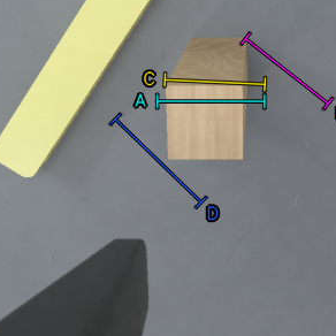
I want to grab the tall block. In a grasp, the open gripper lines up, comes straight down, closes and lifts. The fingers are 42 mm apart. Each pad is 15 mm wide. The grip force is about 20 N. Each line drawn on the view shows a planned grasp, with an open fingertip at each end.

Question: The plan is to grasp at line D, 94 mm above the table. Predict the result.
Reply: The fingers miss it, and close on air.
